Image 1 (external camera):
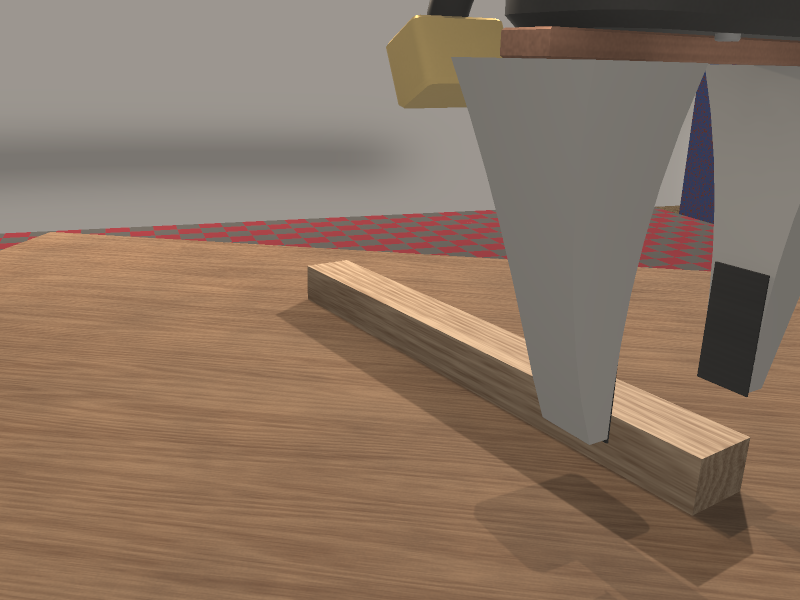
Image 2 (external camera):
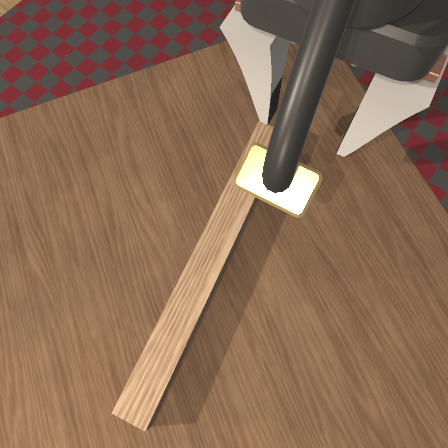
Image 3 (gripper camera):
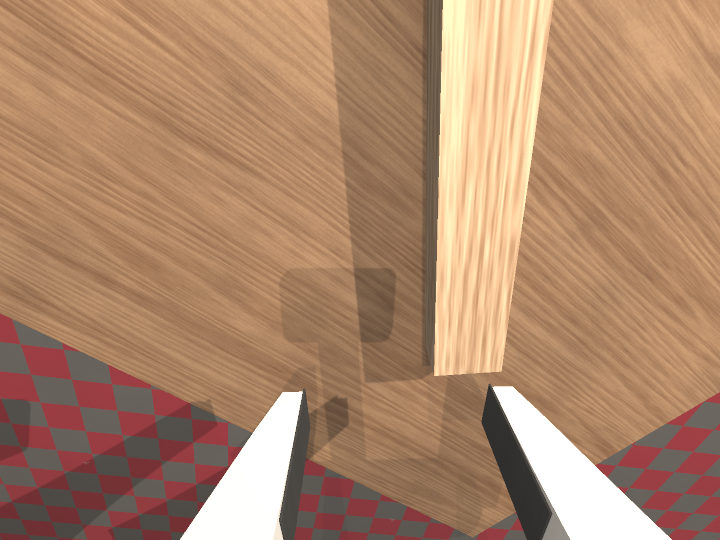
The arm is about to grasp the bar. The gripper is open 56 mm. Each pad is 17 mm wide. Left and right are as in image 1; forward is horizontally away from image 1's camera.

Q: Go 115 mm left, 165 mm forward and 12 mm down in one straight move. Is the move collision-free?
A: Yes
